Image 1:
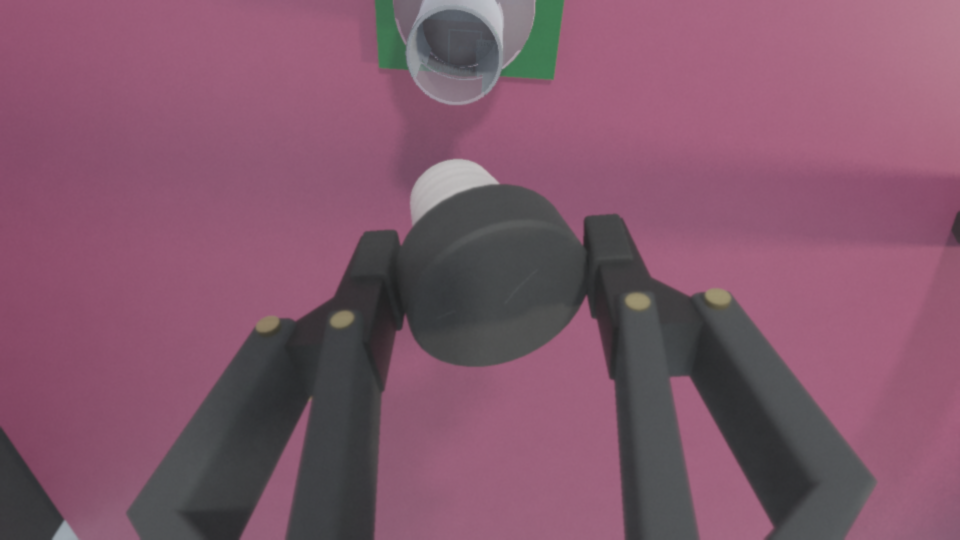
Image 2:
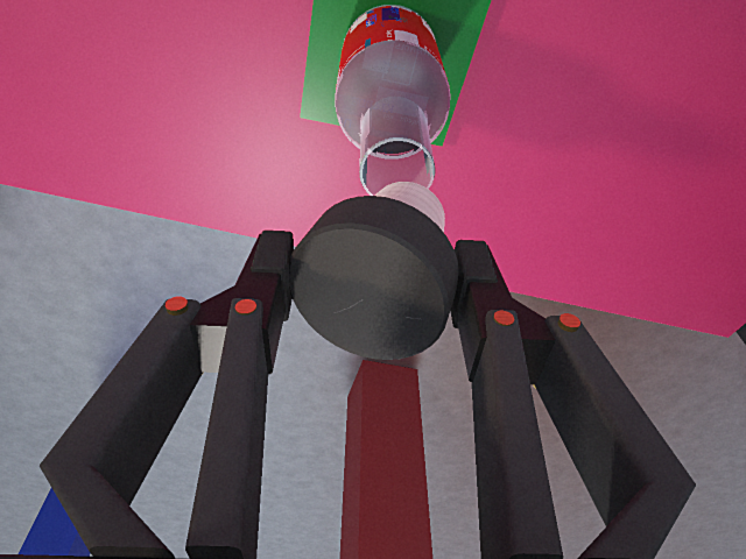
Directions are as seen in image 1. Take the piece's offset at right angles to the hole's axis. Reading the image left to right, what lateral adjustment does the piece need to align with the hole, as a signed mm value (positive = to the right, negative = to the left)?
-6 mm
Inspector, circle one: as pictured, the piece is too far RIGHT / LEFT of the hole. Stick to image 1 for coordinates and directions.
Right
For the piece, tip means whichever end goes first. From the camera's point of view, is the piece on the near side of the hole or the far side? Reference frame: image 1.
The far side.
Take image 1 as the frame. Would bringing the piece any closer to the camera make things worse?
No
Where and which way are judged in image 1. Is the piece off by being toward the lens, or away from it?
Away from the lens, 20 mm.
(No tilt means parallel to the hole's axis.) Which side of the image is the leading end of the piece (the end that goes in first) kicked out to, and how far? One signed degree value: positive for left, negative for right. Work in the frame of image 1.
18°
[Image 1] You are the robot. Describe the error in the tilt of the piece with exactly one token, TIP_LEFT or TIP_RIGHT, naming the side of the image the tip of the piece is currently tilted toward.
TIP_LEFT
